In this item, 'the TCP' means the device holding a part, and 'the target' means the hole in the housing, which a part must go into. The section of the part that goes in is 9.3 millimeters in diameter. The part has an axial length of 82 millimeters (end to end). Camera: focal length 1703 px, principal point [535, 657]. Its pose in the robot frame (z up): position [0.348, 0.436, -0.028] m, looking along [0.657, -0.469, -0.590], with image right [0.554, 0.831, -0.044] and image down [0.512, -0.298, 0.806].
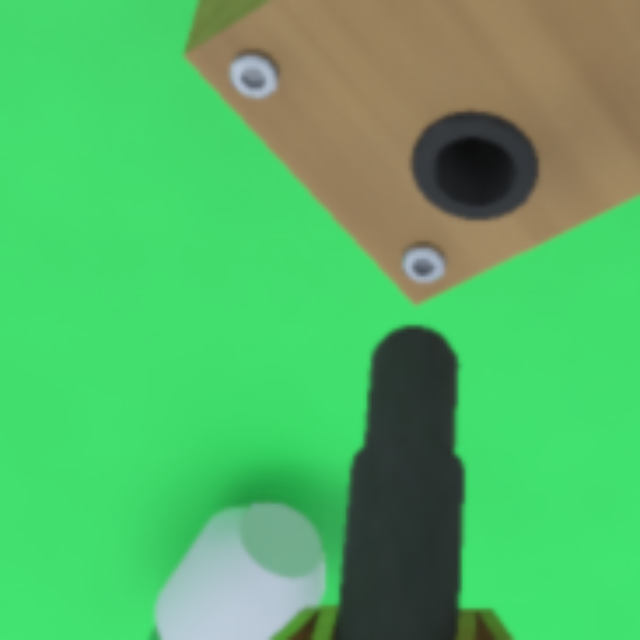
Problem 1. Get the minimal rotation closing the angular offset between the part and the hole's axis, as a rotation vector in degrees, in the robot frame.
[1, -3, 0]
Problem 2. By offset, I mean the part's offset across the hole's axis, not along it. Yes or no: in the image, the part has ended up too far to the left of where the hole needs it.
Yes
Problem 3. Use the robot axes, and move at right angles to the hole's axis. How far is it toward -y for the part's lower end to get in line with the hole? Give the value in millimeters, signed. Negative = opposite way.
-6.3
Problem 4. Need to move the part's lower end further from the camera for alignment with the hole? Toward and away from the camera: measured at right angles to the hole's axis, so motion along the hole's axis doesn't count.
no
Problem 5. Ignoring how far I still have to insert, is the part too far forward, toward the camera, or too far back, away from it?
It's too far back.
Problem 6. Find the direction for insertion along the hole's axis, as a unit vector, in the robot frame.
[0.00, 0.00, -1.00]
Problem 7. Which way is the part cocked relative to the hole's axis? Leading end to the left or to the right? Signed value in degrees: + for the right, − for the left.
-2
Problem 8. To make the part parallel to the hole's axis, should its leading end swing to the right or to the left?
right
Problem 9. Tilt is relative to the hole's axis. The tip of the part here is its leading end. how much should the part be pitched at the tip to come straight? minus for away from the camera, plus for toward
-2°
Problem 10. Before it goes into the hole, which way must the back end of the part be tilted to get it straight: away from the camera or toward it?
The back end must be tilted 2° toward the camera.
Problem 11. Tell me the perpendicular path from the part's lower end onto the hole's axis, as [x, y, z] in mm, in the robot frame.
[-0.8, 6.3, 0.0]
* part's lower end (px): [415, 350]
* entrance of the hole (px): [474, 172]
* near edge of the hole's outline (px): [478, 137]
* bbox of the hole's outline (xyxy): [432, 137, 516, 206]
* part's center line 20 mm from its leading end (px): [406, 496]
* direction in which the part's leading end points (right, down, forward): [0.01, -0.83, 0.56]
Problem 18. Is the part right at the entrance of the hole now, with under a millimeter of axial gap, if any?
no
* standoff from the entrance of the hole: 24.5 mm
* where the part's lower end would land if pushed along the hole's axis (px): [434, 200]
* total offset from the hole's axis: 6.3 mm
